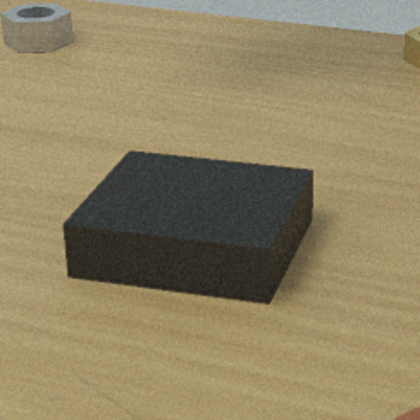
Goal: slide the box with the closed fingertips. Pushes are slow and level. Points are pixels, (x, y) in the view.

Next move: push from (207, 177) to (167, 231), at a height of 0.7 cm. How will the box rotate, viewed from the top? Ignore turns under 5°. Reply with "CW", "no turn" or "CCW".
CCW

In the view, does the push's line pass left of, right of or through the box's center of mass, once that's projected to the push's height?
Left of it

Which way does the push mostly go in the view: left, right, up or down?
down
